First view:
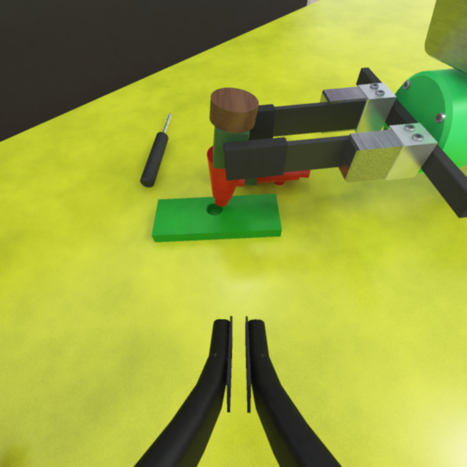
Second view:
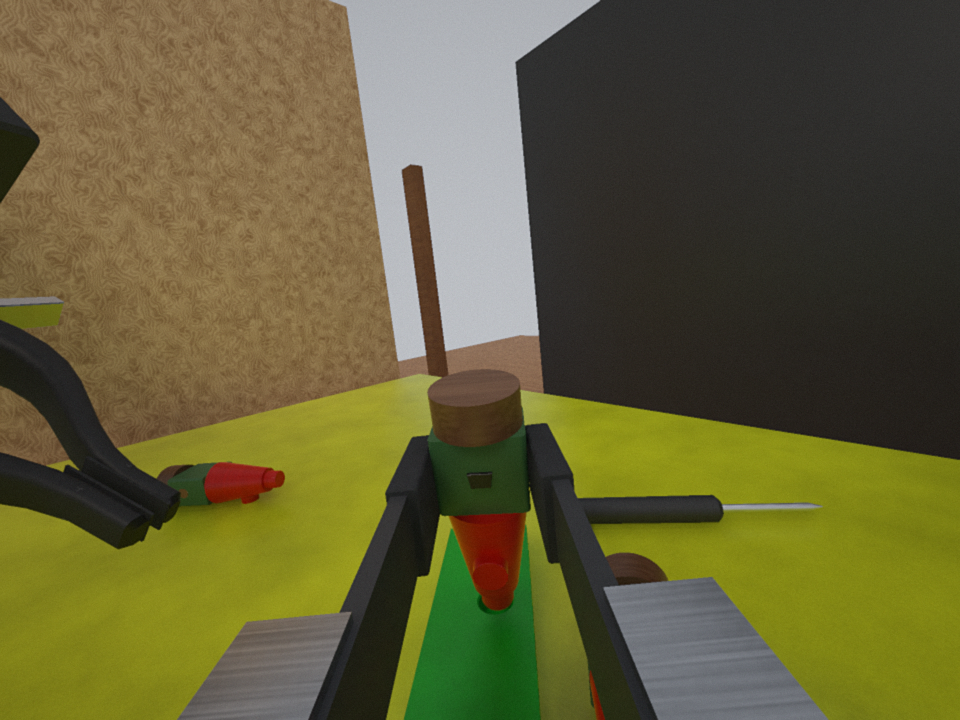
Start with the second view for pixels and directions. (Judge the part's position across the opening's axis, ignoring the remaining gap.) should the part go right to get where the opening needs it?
no

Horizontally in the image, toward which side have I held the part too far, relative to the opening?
The right.

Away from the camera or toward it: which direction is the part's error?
Toward the camera.

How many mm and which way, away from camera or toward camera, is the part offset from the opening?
6 mm toward the camera.

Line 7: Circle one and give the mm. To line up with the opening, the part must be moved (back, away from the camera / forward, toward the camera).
Back, away from the camera, 6 mm

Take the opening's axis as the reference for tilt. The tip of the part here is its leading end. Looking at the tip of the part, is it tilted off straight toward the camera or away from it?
Away
